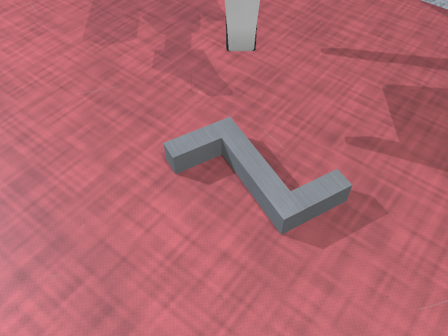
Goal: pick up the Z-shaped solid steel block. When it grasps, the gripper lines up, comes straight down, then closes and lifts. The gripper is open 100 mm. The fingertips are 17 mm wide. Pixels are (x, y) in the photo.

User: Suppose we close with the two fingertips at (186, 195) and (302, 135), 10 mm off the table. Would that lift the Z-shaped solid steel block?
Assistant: Yes
